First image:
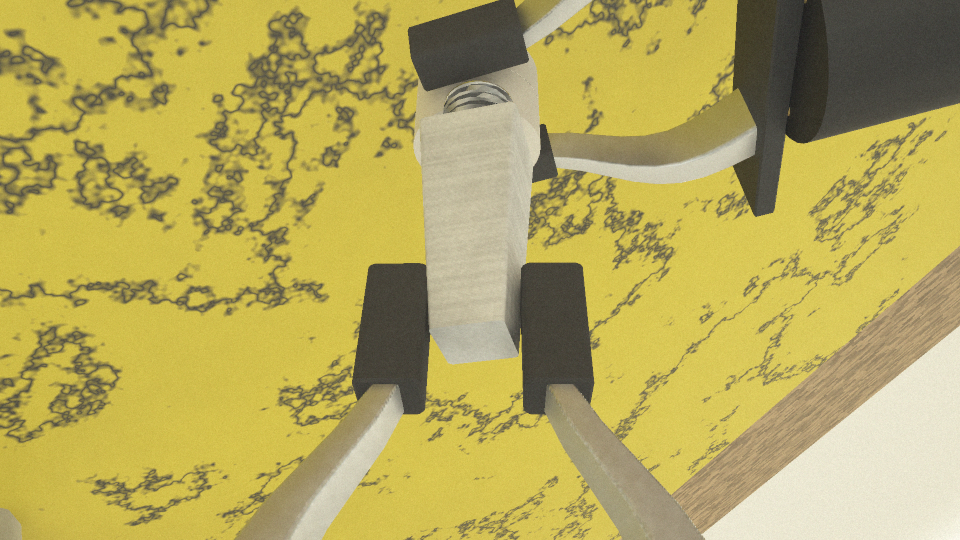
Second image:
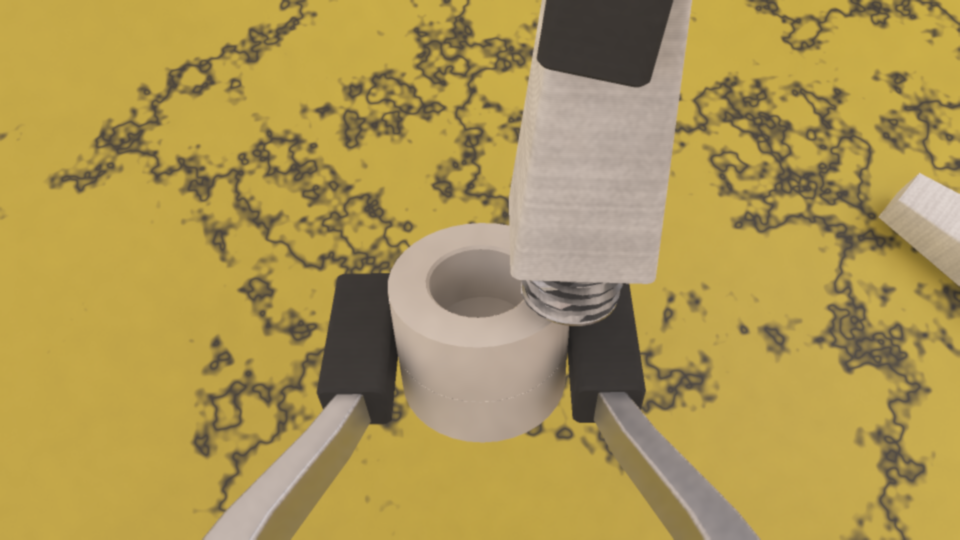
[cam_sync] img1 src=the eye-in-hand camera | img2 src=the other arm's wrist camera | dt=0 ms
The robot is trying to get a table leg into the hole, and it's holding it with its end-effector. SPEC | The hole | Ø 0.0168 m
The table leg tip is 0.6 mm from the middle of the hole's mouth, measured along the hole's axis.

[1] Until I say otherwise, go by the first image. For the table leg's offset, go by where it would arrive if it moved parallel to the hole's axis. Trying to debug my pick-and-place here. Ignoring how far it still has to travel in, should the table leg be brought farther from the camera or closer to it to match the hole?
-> Farther
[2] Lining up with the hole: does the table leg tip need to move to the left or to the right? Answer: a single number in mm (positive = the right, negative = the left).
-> -0.3
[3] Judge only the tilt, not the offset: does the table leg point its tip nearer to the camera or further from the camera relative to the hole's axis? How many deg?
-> further, 3 degrees
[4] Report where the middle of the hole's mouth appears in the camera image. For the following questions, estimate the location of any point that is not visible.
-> [476, 149]
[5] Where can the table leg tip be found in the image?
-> [478, 106]
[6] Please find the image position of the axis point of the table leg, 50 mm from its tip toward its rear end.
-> [475, 295]
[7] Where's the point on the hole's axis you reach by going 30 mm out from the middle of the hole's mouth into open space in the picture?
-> [475, 254]
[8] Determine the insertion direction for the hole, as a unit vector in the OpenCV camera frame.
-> [0.01, -0.85, 0.53]
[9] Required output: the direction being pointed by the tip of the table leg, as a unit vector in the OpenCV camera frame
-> [0.01, -0.82, 0.58]
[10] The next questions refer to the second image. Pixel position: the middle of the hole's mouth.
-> [479, 279]
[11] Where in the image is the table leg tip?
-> [569, 292]
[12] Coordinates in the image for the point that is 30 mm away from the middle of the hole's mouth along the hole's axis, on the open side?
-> [472, 118]
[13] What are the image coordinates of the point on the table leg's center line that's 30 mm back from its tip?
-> [593, 129]
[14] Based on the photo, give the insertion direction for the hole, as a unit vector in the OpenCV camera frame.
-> [0.03, 0.75, 0.66]
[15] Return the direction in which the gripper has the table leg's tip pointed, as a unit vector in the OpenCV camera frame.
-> [-0.03, 0.74, 0.67]
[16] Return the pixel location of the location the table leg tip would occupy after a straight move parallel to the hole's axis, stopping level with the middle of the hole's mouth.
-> [569, 295]
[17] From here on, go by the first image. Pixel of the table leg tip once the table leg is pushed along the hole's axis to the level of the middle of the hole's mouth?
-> [478, 104]
